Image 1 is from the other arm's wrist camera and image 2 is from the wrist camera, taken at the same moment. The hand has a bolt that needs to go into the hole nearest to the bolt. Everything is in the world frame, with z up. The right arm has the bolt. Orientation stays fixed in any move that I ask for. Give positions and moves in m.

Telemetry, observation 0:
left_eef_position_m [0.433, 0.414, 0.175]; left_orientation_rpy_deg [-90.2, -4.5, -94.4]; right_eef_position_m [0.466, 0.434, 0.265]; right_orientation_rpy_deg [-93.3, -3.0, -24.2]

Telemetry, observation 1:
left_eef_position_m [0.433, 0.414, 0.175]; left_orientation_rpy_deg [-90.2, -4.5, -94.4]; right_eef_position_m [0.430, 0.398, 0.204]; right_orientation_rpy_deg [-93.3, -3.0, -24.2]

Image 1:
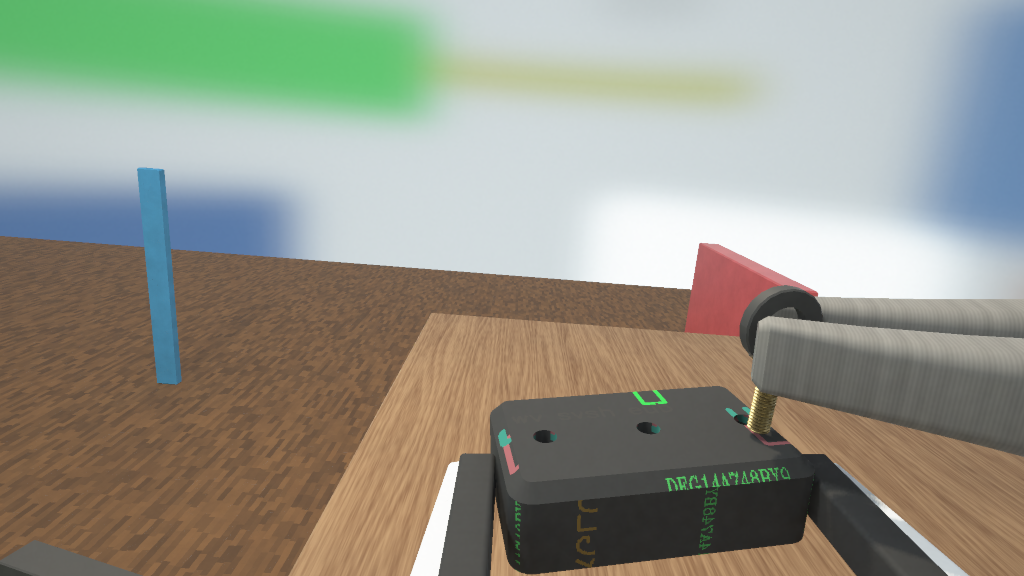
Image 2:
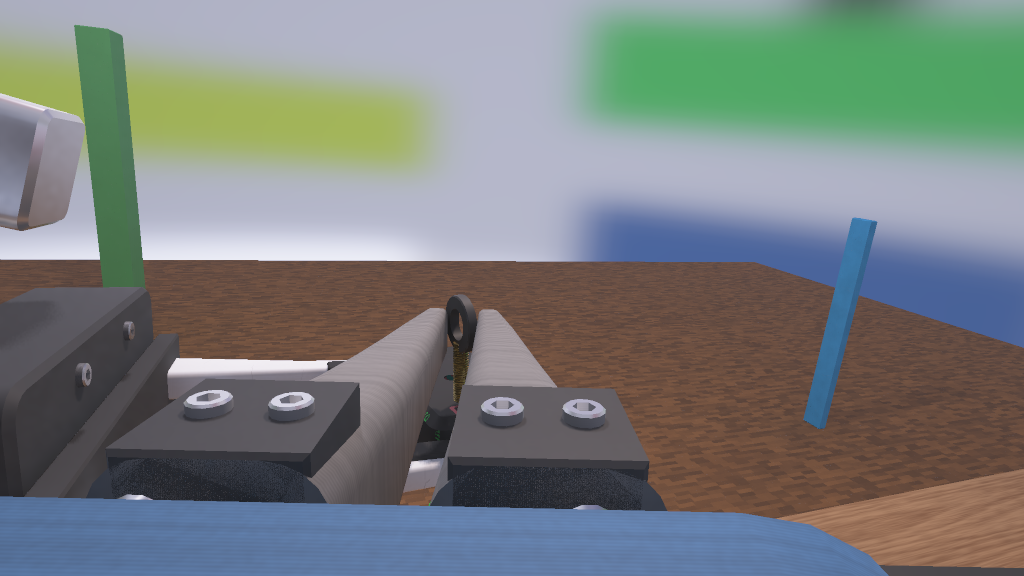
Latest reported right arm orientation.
[-93.3, -3.0, -24.2]
